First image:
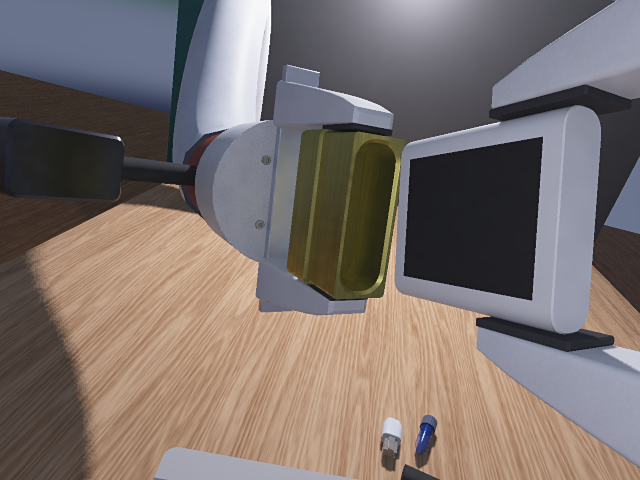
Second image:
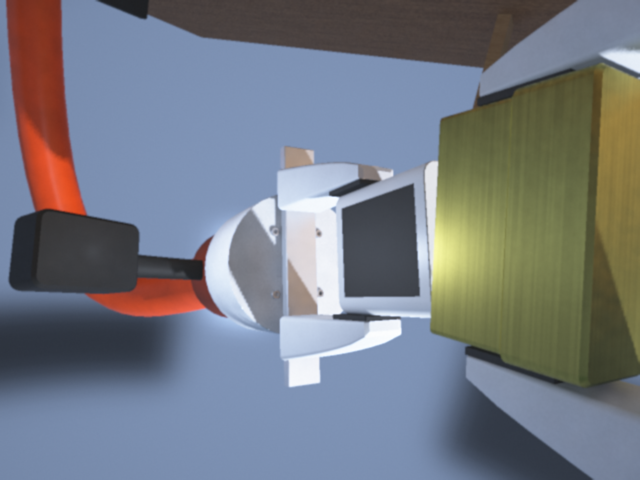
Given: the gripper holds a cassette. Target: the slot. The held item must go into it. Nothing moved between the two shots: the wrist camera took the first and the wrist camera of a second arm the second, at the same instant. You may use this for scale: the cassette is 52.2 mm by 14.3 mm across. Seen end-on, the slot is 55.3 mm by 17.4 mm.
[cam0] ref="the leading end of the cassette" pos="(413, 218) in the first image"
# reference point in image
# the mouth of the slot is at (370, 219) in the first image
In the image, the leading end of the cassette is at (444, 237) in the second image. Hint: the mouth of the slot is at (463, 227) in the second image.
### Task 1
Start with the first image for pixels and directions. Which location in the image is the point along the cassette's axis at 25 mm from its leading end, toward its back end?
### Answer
(470, 219)
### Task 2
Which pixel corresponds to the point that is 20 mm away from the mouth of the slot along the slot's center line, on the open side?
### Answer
(403, 229)
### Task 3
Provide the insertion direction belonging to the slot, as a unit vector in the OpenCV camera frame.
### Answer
[-0.45, -0.20, 0.87]
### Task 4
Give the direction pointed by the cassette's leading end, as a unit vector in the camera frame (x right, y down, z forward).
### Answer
[-0.47, -0.05, 0.88]
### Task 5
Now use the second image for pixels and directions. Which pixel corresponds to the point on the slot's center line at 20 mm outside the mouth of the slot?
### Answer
(416, 227)
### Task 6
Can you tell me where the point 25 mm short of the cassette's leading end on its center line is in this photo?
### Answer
(395, 246)
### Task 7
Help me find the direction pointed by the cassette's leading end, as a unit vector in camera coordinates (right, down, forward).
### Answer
[0.48, -0.12, -0.87]
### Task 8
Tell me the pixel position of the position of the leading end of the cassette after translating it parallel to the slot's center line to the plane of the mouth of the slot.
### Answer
(481, 239)
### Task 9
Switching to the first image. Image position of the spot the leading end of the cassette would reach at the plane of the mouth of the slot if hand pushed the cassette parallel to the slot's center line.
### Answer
(388, 212)
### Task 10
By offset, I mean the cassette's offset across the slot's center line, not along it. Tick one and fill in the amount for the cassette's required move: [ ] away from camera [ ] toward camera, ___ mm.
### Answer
Toward camera, 7.1 mm
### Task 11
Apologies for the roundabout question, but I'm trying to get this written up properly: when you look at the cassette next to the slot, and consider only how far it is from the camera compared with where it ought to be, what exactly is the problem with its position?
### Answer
It's too far from the camera
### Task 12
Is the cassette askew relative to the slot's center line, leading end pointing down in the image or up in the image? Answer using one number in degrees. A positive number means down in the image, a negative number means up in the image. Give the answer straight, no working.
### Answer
+9
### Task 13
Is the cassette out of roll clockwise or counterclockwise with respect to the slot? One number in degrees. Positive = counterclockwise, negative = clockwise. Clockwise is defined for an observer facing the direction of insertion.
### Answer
0
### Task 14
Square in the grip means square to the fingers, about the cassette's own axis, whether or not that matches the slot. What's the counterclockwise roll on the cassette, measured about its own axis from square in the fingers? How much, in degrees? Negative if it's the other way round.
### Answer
0
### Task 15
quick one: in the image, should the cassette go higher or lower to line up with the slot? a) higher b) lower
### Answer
b
